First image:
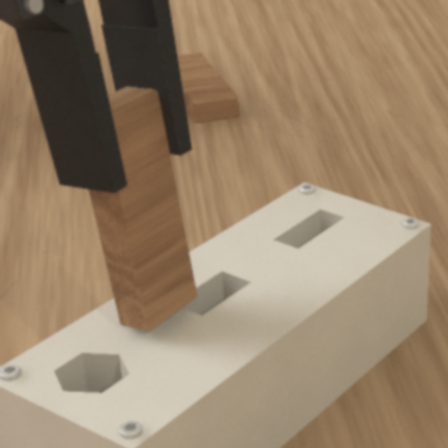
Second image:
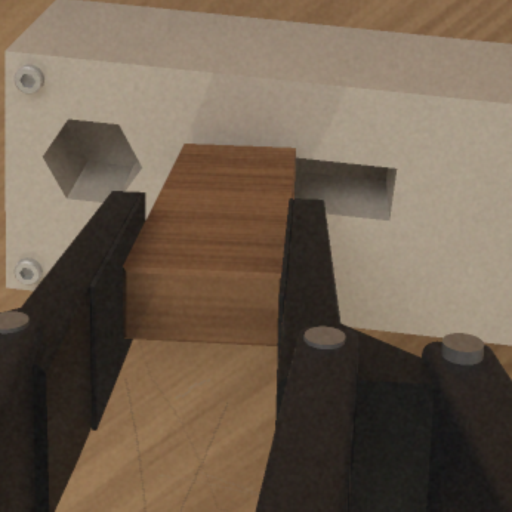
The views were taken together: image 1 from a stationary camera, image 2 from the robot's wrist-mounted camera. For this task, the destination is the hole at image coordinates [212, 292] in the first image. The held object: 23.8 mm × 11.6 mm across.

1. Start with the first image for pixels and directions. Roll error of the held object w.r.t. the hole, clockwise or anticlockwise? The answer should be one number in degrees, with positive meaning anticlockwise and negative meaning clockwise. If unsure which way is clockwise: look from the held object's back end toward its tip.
4
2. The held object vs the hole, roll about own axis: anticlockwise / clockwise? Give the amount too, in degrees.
4° anticlockwise
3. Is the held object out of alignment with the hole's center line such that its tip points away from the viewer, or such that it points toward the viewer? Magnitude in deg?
6° toward
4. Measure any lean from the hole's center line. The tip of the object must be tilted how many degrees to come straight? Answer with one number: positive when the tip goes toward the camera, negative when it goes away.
-6°
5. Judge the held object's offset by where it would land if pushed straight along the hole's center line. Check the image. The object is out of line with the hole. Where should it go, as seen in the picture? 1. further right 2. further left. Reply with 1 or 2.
1
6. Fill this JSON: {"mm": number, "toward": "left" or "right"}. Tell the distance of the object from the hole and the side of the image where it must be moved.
{"mm": 16.8, "toward": "right"}
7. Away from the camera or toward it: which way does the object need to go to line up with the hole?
away
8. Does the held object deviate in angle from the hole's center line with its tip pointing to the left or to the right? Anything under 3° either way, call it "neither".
Right
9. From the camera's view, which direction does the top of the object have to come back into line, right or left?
Right
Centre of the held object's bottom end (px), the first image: (160, 312)
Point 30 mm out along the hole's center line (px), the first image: (206, 212)
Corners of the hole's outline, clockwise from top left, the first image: (171, 303), (222, 271), (251, 282), (201, 315)
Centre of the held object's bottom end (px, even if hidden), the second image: (239, 170)
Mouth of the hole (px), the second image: (336, 188)
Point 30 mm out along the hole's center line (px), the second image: (335, 258)
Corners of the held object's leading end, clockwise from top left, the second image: (187, 145), (292, 149), (291, 195), (187, 191)
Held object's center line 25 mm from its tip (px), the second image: (229, 209)
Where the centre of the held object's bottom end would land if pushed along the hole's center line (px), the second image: (240, 165)
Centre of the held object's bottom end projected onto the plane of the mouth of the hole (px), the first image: (160, 318)
